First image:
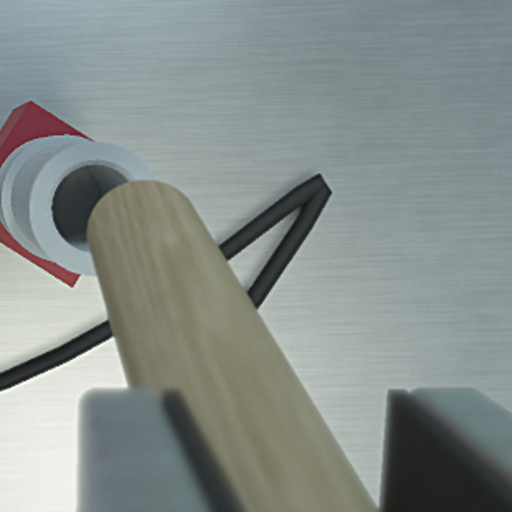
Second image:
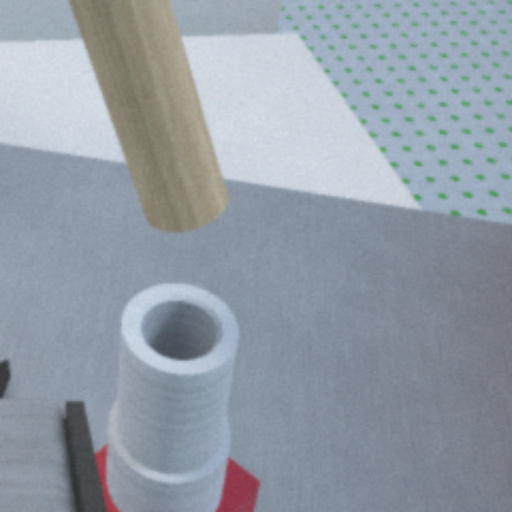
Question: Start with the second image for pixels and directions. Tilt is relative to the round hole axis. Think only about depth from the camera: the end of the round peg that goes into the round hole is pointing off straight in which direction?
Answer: Toward the camera
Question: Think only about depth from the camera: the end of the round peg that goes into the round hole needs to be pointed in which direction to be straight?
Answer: Away from the camera
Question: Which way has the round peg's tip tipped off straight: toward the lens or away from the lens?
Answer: Toward the lens, by 4°.
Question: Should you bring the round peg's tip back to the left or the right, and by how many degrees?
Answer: The left, 19°
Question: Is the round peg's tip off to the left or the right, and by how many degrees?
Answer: The right, 19°
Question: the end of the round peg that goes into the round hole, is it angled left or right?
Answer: right
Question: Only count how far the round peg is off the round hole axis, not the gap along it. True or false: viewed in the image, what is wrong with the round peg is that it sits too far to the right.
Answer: False
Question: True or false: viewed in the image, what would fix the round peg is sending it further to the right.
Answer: True
